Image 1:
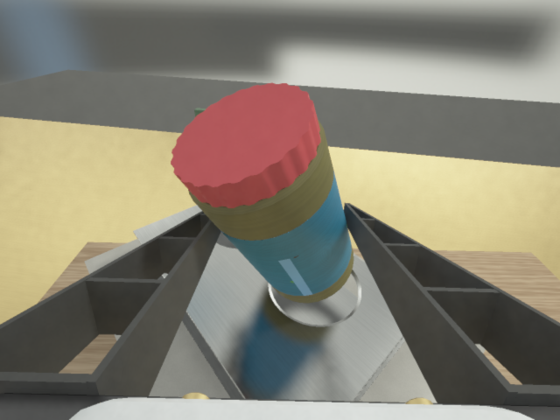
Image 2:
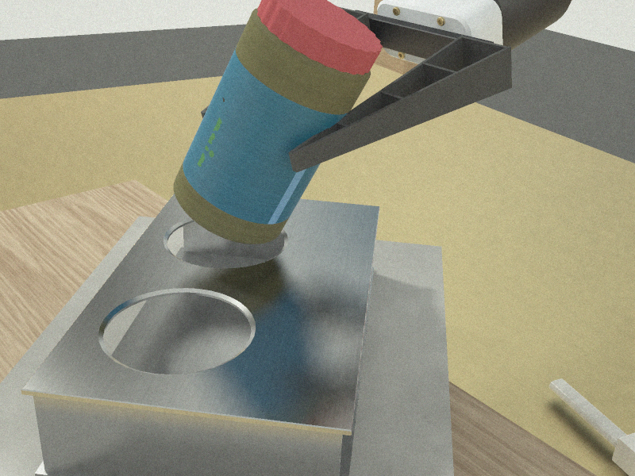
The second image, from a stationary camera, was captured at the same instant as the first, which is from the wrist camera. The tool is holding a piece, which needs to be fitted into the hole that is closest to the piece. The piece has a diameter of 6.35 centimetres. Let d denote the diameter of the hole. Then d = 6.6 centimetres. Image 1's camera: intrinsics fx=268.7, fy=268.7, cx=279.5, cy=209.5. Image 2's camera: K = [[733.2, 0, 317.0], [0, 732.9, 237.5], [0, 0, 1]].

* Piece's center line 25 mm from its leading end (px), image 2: [246, 171]
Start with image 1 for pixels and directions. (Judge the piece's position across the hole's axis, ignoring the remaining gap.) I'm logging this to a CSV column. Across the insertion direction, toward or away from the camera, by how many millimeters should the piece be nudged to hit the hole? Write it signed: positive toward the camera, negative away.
2
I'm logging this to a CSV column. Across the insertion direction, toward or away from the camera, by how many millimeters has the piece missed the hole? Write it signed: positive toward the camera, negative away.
-2
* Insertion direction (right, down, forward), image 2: [-0.05, 0.89, 0.45]
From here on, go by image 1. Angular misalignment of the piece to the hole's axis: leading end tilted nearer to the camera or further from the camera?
Further
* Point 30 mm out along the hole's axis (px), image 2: [226, 189]
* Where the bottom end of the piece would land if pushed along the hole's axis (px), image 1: [305, 279]
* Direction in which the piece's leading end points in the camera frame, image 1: [0.32, 0.58, 0.75]
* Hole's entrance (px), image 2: [226, 238]
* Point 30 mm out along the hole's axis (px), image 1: [318, 255]
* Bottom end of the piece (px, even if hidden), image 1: [308, 259]
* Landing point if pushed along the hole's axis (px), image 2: [227, 243]
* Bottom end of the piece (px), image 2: [227, 207]
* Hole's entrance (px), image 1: [314, 282]
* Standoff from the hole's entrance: 22 mm
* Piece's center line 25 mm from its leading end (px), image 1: [299, 242]
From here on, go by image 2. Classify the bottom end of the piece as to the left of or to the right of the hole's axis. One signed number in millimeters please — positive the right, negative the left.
1
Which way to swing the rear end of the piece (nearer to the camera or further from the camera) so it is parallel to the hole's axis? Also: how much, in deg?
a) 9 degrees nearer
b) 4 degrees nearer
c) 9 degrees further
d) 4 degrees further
c
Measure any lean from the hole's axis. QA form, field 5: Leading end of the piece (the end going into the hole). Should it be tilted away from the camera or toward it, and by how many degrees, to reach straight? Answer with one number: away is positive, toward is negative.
-9°
